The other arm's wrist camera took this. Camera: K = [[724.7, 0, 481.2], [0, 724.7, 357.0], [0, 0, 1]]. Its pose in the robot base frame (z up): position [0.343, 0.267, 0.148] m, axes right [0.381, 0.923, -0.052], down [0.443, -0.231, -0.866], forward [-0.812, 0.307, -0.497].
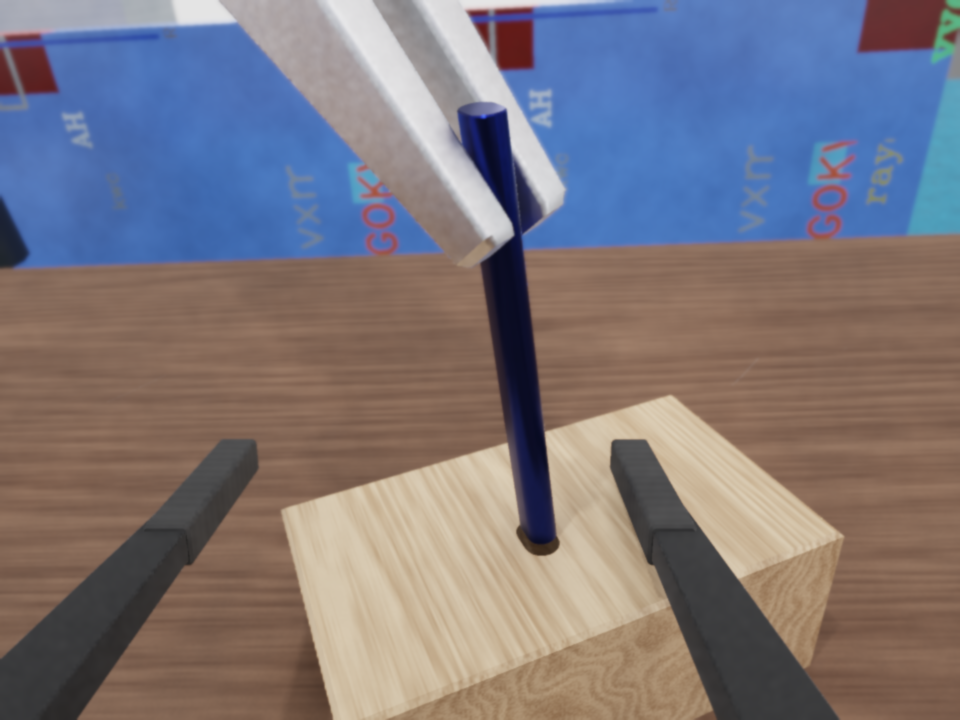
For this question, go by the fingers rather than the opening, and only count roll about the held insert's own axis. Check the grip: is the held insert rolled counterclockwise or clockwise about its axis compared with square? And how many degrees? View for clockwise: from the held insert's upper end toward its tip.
28° clockwise

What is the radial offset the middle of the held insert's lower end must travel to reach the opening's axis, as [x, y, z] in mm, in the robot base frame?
[1.7, -1.0, 0.0]

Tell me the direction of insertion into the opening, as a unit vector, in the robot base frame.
[0.00, 0.00, -1.00]

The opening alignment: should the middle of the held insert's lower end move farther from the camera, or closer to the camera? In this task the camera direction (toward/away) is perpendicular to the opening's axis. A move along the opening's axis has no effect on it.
Closer

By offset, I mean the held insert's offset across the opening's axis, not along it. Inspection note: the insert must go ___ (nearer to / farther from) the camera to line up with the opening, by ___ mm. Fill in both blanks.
Nearer to, 2.0 mm

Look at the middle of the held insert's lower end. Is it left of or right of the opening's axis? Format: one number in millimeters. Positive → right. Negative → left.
0.1

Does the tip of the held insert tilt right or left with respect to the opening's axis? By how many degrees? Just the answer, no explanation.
5° right

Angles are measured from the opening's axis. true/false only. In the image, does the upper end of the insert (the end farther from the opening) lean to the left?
true

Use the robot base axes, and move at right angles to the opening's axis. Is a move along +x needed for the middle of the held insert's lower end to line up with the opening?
Yes

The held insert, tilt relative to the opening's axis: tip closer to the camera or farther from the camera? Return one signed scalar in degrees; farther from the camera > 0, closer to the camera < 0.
2

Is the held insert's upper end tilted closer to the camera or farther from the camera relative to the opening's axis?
Closer

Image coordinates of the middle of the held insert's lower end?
[538, 529]

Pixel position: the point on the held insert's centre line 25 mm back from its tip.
[525, 434]

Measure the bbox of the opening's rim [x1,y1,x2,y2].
[516, 519, 559, 556]

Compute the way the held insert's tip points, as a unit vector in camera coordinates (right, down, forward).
[0.14, 0.84, 0.52]

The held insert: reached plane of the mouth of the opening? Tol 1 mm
Yes

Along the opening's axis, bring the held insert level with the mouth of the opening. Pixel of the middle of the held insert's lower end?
[538, 530]
